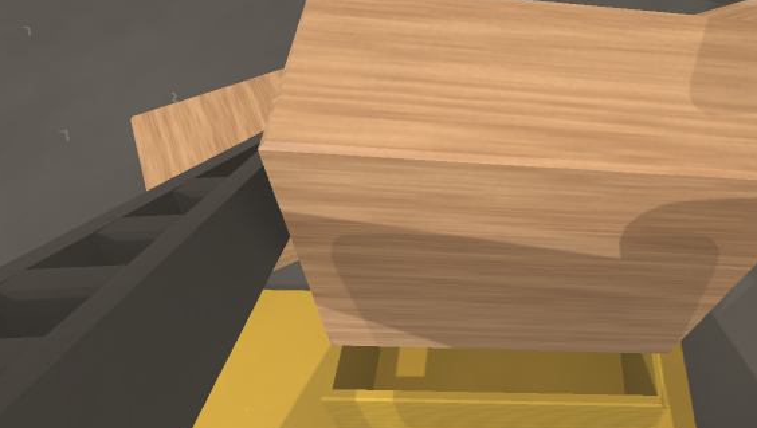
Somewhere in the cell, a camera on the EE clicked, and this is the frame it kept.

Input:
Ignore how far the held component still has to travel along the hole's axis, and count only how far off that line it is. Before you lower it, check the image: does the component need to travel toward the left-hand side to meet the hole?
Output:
Yes
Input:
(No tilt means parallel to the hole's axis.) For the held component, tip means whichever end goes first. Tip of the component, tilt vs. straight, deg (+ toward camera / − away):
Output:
-5.6°
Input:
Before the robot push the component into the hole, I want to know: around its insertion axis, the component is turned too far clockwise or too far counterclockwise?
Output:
Too far counterclockwise
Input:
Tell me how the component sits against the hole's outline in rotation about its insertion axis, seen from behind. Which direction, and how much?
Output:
Counterclockwise, 2.1 degrees
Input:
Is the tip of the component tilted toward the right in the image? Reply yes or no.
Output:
no
